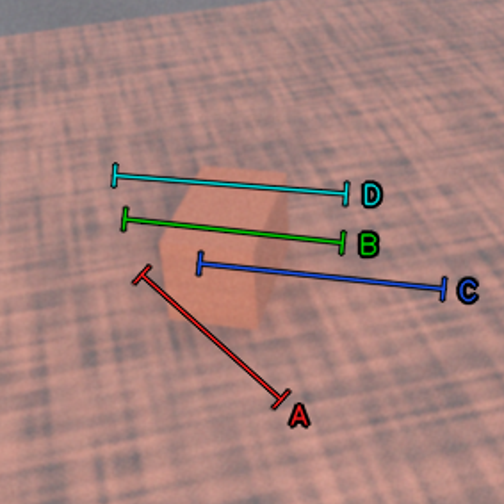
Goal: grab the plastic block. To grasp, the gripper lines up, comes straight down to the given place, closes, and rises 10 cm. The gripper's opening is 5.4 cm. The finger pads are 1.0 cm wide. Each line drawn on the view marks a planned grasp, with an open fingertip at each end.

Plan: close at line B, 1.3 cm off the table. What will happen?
It's held firmly, and lifts cleanly.
